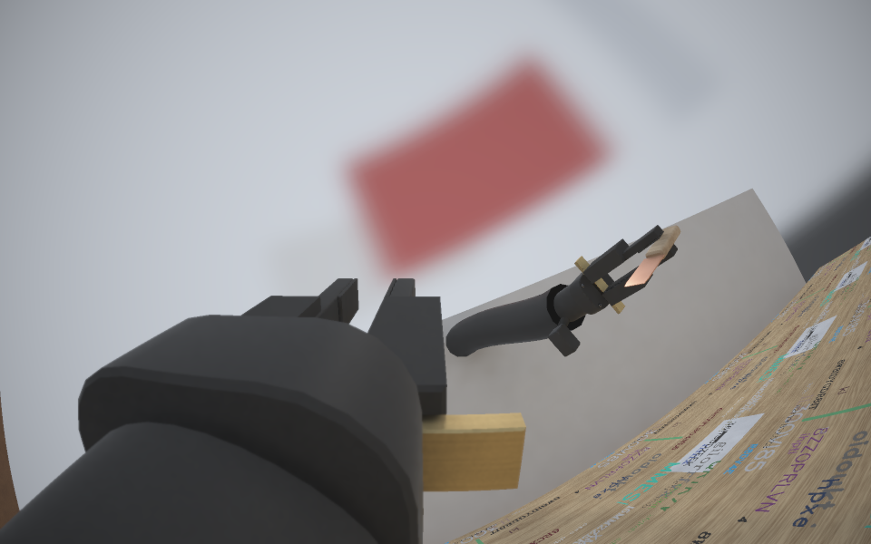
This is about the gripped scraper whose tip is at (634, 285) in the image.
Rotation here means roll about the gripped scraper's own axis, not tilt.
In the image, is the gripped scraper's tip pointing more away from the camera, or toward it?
Toward

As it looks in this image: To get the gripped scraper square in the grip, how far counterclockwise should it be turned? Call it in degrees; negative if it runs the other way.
17

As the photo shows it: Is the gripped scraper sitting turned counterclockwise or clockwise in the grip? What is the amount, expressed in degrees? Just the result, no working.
17° clockwise

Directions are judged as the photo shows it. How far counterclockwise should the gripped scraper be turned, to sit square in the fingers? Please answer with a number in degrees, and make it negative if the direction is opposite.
17

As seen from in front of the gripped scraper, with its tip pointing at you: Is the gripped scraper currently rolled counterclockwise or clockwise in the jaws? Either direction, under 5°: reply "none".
Clockwise
